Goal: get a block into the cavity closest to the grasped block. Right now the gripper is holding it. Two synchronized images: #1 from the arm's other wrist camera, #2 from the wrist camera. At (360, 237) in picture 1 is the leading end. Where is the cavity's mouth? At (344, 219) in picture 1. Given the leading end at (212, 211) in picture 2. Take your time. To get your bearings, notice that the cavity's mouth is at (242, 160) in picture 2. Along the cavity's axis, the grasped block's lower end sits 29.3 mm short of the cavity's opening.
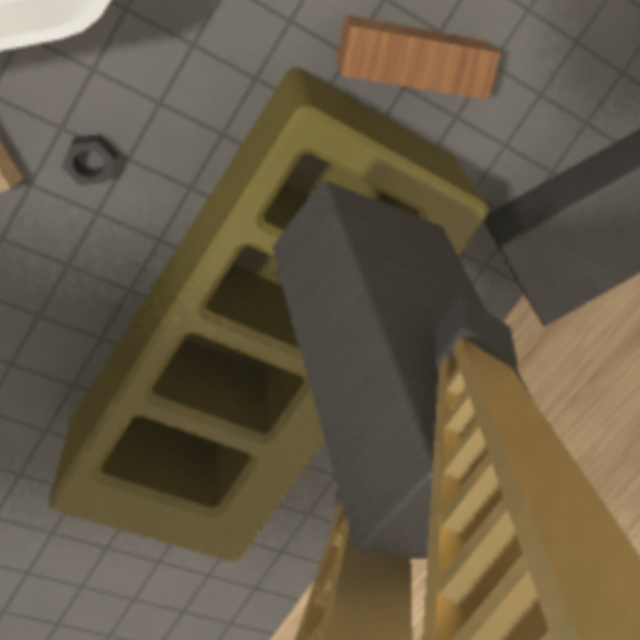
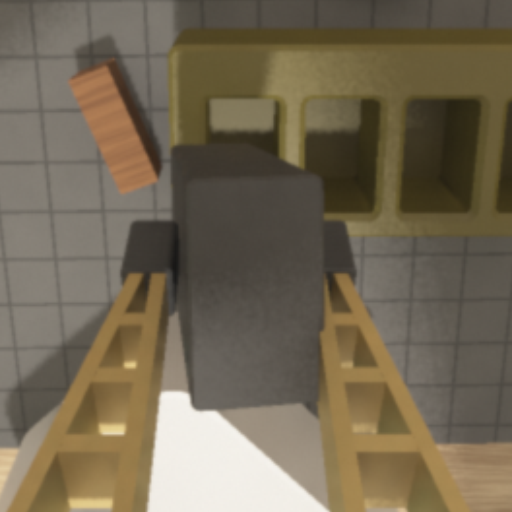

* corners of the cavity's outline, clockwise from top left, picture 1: (305, 152), (424, 215), (379, 279), (260, 223)
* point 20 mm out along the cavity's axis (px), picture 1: (353, 254)
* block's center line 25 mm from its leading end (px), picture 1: (390, 312)
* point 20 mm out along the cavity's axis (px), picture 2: (242, 183)
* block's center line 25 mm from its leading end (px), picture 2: (222, 230)
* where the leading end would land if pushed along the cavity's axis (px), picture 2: (215, 174)
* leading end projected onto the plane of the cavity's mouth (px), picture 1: (345, 187)

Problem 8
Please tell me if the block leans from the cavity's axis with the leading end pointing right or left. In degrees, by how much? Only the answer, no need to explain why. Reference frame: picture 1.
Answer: 4° left

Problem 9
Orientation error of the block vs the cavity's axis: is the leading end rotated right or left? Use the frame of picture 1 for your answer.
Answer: left

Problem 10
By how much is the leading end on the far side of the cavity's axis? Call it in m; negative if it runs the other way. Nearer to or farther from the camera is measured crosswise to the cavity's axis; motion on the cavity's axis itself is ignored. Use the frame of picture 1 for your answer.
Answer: -0.0093

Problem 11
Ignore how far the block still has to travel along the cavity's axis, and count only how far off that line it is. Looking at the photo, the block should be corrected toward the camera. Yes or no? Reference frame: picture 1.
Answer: No

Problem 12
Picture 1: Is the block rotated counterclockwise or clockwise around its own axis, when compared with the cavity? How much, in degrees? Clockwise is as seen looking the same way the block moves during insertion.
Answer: 0°

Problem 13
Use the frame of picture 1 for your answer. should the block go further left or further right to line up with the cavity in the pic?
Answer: further left

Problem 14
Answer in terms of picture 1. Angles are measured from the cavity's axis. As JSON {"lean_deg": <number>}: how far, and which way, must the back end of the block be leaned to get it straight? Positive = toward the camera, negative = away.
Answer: {"lean_deg": 16}

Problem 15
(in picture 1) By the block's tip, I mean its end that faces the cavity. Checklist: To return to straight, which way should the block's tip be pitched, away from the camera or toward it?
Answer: The tip should be pitched 16° away from the camera.
